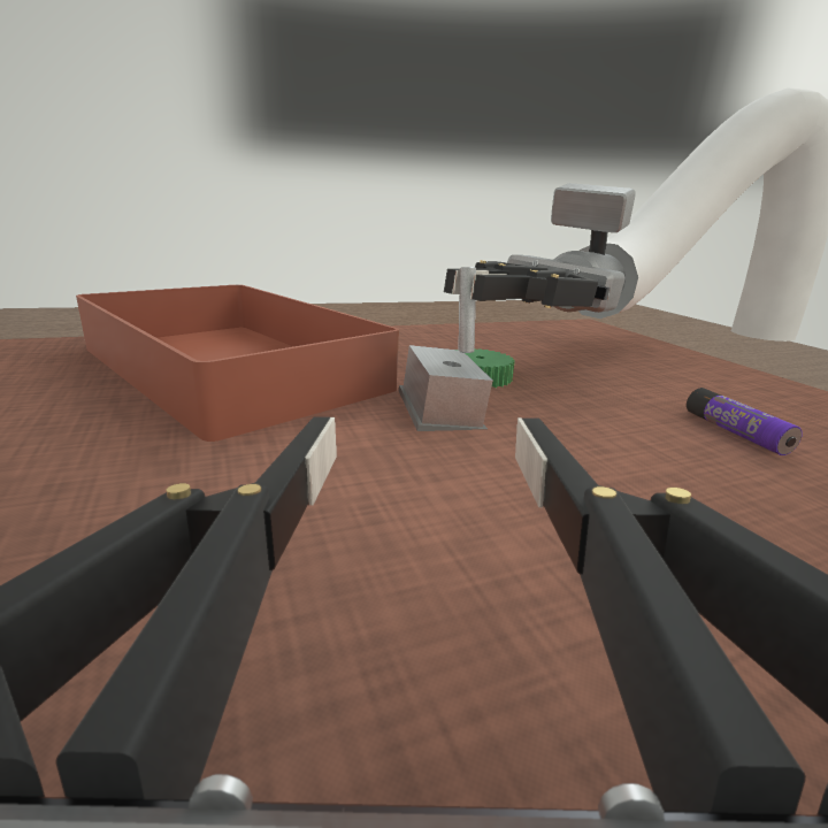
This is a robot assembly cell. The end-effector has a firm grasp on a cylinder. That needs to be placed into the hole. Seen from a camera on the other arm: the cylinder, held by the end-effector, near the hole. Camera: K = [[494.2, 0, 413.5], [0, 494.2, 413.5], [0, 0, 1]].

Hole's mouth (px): [452, 364]
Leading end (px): [466, 352]
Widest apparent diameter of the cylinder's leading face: 13 px
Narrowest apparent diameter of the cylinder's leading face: 2 px
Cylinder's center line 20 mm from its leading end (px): [467, 318]
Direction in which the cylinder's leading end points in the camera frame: [0.01, 0.97, 0.24]
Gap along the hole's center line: 9.1 mm
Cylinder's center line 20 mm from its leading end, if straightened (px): [472, 319]
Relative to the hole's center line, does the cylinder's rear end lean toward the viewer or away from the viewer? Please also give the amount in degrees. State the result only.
6 degrees away
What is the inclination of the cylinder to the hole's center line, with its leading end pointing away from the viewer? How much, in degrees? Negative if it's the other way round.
-6
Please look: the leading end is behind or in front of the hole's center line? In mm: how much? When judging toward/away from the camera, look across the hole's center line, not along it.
Can't tell exactly from this view: somewhere between 5.0 mm in front and 7.0 mm behind. A closer look or another angle would help.
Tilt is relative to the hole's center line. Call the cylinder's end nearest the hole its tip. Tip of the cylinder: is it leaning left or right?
Right.
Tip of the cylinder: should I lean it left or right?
Left.
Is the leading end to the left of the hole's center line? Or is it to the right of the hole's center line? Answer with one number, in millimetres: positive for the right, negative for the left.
7.2
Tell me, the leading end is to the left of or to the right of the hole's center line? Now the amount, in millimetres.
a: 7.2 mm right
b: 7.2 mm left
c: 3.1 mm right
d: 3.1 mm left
a
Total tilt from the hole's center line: 11 degrees
